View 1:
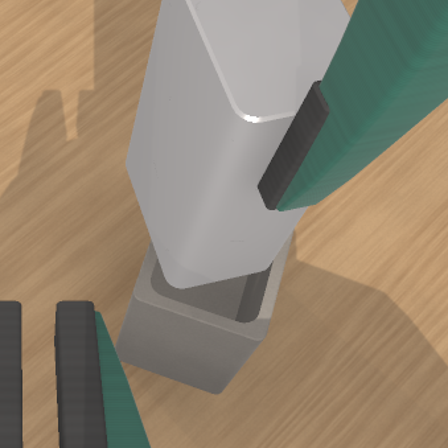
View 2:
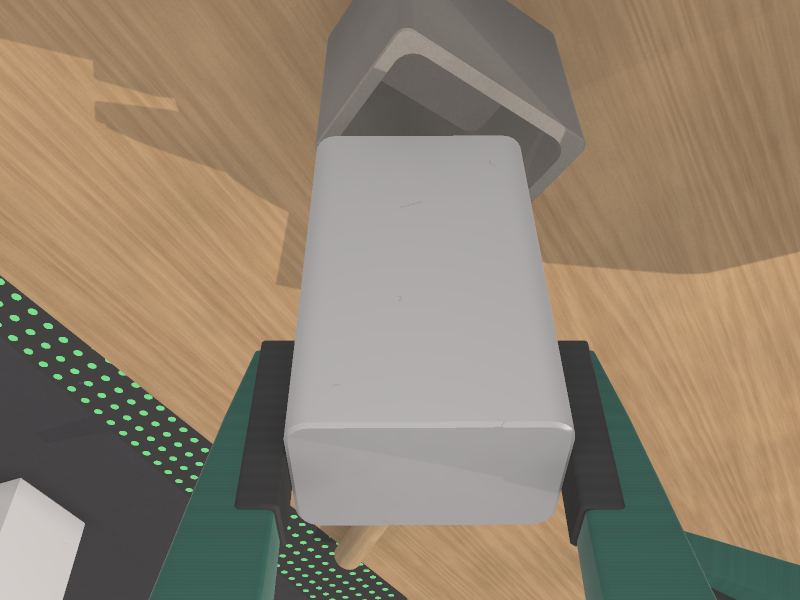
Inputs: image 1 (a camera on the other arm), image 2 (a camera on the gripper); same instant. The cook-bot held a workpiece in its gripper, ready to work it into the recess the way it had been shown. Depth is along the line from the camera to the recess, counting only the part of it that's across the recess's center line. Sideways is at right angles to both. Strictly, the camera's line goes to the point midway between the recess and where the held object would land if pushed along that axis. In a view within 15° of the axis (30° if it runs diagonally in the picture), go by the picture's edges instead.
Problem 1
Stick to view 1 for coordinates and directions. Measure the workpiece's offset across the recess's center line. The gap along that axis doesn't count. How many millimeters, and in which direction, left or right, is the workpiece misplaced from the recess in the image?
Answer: 10.0 mm, left
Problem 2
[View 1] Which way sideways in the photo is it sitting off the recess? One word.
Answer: left
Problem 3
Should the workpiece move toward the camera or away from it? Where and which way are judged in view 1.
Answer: toward
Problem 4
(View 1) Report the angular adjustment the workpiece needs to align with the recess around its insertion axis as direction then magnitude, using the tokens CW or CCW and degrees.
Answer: CW 34
